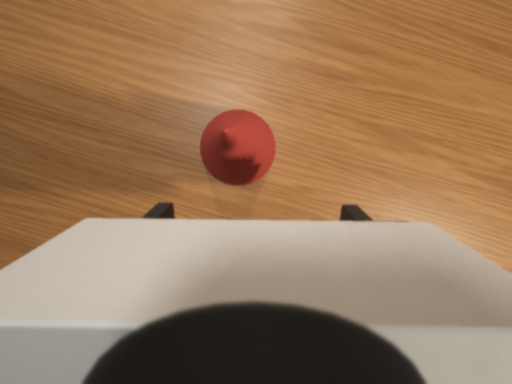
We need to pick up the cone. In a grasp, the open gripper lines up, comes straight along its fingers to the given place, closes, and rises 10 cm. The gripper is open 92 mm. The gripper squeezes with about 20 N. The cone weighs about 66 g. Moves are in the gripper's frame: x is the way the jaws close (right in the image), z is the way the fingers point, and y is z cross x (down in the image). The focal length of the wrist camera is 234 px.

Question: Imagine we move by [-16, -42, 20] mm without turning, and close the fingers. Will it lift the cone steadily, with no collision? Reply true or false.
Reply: true

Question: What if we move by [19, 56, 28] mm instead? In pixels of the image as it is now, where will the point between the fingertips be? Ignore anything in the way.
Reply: [281, 271]

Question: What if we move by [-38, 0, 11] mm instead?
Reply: [194, 210]

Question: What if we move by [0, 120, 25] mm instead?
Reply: [255, 337]

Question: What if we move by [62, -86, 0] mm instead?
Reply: [399, 45]
